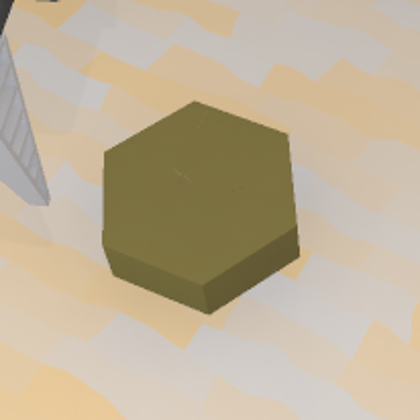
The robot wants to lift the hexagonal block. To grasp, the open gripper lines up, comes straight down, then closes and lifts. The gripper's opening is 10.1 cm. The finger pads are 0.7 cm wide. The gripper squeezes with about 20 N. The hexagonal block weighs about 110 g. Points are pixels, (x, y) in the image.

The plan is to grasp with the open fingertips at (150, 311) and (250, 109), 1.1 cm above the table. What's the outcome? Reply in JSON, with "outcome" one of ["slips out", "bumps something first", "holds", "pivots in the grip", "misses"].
{"outcome": "holds"}
